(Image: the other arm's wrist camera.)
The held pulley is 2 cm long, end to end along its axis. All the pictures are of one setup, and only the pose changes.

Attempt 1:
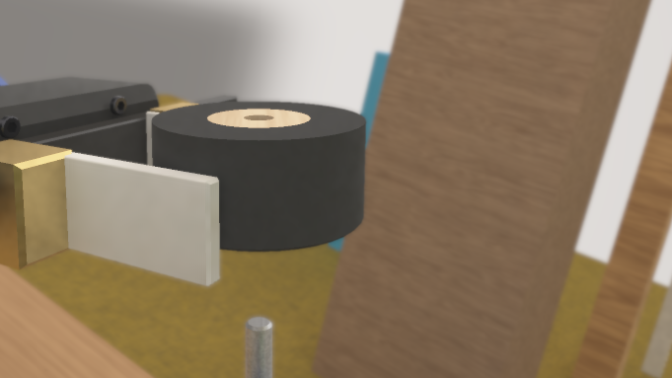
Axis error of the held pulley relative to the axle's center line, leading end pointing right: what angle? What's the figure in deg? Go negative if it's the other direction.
0.0

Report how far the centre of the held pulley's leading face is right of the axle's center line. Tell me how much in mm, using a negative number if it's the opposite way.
0
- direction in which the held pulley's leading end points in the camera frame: [0.00, 0.99, 0.16]
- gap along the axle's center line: 23 mm

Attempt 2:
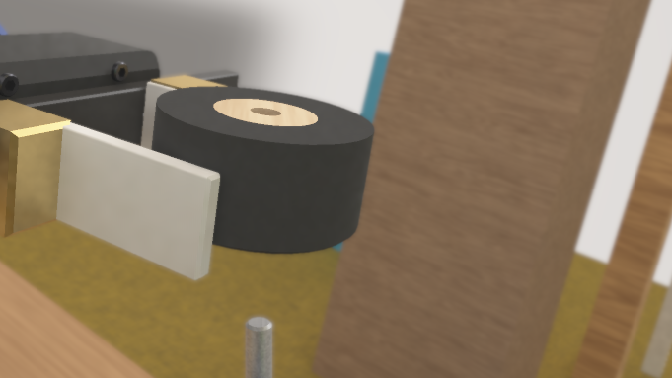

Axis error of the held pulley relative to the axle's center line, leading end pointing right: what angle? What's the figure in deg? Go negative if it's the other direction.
-7.4

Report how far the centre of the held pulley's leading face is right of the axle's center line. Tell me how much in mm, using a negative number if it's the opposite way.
-1
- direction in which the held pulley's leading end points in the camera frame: [-0.13, 0.97, 0.22]
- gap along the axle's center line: 25 mm

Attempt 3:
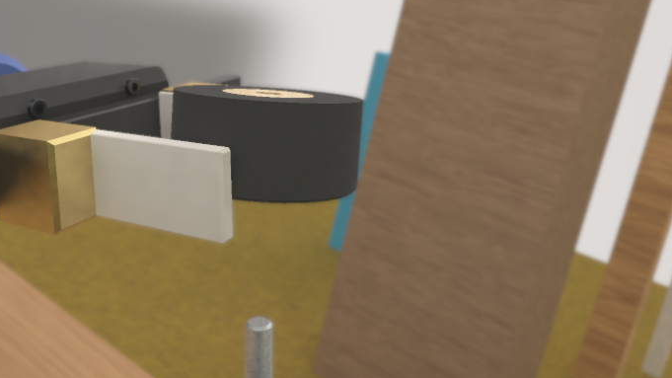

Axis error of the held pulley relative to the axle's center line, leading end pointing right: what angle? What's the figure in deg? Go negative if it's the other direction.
-3.5

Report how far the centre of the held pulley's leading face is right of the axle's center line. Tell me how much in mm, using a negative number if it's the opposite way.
1
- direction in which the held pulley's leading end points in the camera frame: [-0.06, 0.99, 0.09]
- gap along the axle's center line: 25 mm

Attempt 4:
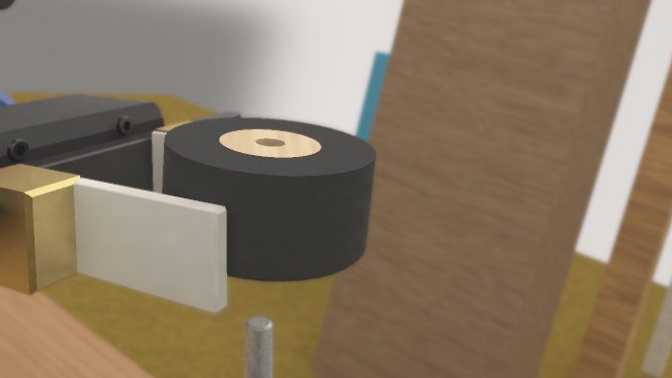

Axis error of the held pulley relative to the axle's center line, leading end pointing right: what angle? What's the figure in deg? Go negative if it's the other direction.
-4.1

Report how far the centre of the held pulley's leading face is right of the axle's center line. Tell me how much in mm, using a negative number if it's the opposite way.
1
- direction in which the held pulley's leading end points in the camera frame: [-0.07, 0.98, 0.21]
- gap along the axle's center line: 18 mm

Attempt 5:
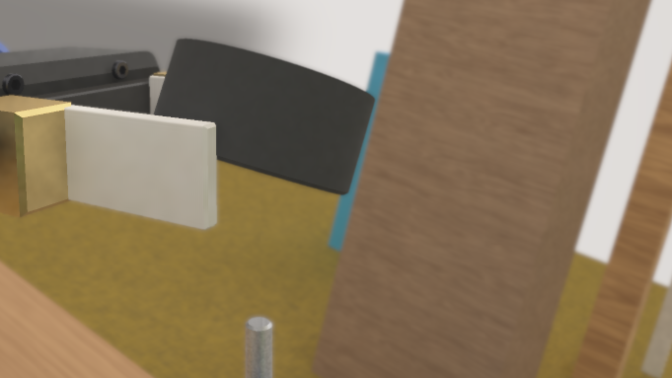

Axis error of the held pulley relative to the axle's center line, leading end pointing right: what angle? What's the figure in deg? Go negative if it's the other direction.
-16.8

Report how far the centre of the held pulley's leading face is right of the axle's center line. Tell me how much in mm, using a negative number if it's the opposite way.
-2
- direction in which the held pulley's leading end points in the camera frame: [-0.29, 0.96, -0.07]
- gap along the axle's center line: 33 mm

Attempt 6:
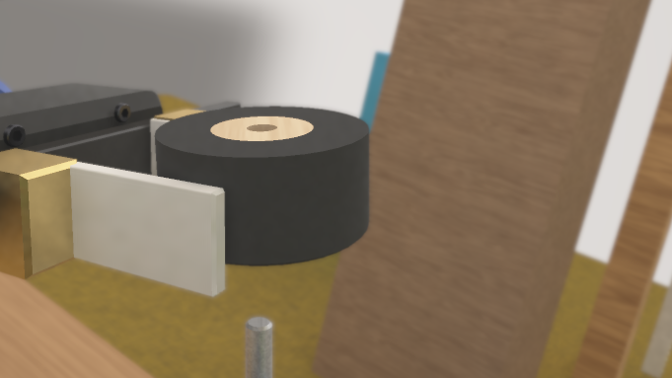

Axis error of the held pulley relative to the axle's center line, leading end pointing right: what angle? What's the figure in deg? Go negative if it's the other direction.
1.6

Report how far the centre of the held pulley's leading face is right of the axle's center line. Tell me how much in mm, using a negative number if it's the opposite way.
1
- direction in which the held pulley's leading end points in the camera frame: [0.03, 0.98, 0.20]
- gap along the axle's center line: 21 mm

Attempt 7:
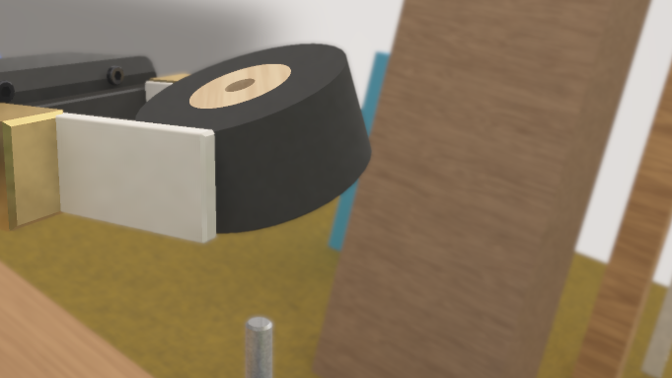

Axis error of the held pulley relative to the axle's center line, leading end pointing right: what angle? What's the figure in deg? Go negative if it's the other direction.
16.7

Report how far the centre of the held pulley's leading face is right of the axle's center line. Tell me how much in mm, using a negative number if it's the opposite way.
2
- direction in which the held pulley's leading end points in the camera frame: [0.29, 0.90, 0.32]
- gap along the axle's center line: 31 mm

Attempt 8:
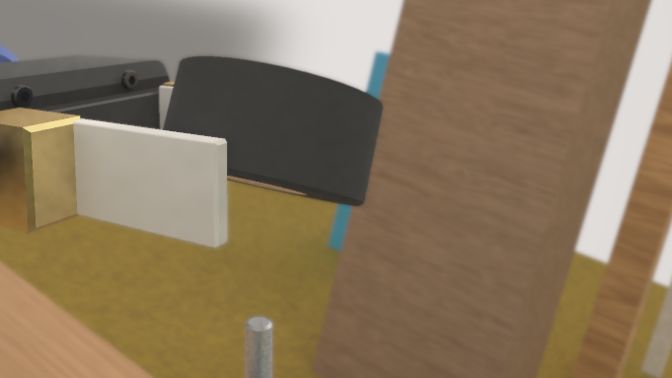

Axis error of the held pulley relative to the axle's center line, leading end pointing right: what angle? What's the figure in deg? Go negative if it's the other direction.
-12.6

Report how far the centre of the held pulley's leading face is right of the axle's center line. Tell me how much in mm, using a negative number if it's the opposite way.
0
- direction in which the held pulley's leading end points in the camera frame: [-0.22, 0.96, -0.15]
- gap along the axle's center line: 30 mm
